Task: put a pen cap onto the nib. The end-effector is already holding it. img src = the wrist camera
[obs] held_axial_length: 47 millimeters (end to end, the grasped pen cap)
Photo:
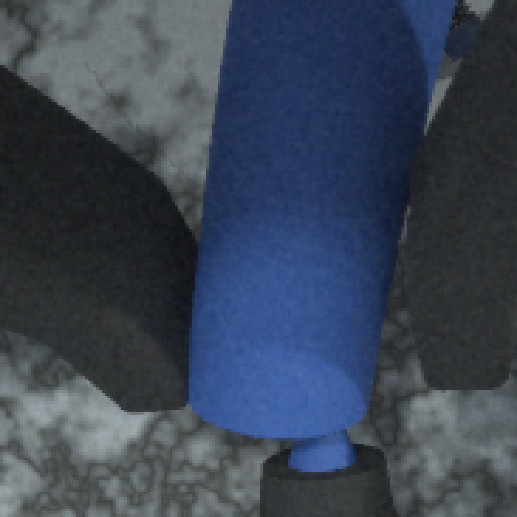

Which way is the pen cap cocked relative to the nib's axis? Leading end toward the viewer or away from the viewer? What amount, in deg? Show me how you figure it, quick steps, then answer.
If it were straight, the pen cap would be seen about 76° from end-on
It's seen about 64° from end-on
Its rear end leans 76 - 64 = 12° toward the viewer, so its leading end points away from the viewer
Answer: away, 12 deg
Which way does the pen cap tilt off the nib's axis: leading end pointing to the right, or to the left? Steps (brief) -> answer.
Leading end at [277, 398]
30 mm back along its center line: [315, 140]
If it were straight, that would be at [264, 135]
The difference has a component of 50.9 px to the right
At about 10.01 px/mm, that's 50.9 / 10.01 = 5.1 mm
Its rear end leans asin(5.1 / 30) = 10° that way, so its leading end points to the left
Answer: left
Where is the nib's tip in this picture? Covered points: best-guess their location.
[320, 420]
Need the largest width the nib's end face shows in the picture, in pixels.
42 px
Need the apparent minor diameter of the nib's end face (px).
11 px
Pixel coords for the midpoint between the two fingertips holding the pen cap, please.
[312, 318]
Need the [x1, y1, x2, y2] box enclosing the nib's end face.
[299, 414, 341, 425]
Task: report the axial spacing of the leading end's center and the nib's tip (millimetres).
2.8 mm
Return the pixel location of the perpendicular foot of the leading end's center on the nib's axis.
[319, 396]
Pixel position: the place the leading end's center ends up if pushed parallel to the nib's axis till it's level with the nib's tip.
[279, 421]
